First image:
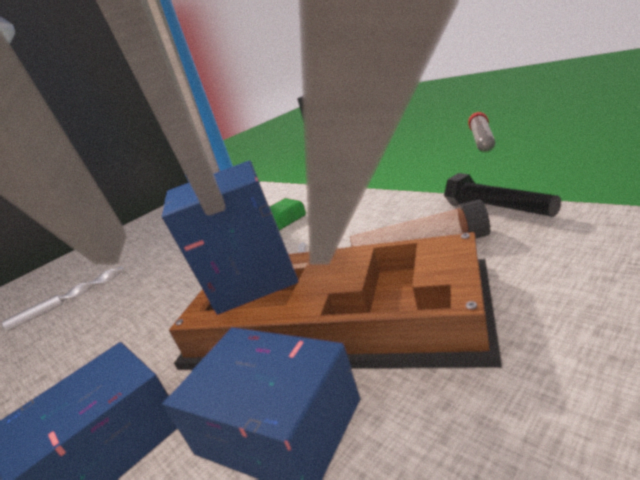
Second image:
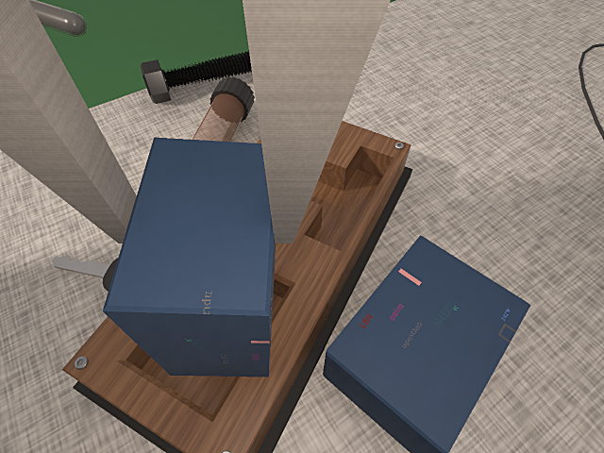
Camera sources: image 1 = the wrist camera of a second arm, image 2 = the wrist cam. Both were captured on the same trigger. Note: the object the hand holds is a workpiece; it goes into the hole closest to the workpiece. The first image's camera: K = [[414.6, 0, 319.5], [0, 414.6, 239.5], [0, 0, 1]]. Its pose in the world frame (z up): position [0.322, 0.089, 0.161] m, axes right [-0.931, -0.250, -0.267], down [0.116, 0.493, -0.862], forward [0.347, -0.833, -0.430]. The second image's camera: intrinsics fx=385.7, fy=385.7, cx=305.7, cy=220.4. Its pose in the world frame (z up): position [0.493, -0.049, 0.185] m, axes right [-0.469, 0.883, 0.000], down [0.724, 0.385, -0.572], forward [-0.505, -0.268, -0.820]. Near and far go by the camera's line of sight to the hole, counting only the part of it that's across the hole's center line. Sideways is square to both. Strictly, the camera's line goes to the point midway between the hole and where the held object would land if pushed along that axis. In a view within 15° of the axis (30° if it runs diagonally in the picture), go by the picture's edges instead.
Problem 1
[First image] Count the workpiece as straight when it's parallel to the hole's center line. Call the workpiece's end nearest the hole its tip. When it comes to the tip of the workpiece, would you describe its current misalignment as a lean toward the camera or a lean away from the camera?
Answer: Away
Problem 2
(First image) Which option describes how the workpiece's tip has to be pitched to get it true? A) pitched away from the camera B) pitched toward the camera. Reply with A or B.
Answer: B
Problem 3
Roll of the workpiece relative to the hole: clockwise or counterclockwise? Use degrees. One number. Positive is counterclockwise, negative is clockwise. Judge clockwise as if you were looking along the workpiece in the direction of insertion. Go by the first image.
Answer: 28
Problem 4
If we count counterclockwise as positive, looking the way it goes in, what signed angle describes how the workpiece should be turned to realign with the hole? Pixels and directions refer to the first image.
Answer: -28°
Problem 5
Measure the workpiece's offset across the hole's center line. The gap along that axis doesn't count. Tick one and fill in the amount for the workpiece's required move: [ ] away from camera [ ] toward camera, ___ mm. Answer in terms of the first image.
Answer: Away from camera, 7.9 mm
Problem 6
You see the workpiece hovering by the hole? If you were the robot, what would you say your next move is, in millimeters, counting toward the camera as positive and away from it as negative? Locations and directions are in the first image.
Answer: -7.9 mm
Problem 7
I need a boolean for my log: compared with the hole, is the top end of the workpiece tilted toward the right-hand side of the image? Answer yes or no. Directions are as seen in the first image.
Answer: no
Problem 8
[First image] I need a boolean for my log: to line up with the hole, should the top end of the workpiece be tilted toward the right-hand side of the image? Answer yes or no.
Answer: yes
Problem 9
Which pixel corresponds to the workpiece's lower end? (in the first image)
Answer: (255, 283)
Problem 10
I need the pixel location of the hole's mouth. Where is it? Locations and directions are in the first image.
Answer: (254, 286)
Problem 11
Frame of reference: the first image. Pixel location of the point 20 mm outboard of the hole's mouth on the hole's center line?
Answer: (244, 260)
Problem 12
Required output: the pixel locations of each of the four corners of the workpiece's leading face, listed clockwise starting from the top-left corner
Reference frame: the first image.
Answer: (217, 283), (287, 255), (297, 283), (219, 314)
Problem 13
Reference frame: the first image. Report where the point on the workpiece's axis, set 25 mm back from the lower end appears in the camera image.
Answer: (240, 251)
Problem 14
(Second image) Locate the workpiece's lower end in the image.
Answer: (228, 309)
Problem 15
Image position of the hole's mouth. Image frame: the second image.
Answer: (211, 319)
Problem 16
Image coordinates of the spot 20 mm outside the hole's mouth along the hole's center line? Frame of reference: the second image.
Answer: (200, 300)
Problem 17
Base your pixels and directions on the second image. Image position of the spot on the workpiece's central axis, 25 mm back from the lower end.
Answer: (221, 284)
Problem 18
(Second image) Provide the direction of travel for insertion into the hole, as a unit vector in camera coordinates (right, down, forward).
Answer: [0.00, 0.57, 0.82]
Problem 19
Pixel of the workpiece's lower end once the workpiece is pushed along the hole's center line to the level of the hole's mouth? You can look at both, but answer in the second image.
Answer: (230, 314)
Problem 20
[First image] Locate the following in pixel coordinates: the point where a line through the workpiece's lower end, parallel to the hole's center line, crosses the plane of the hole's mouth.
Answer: (258, 291)
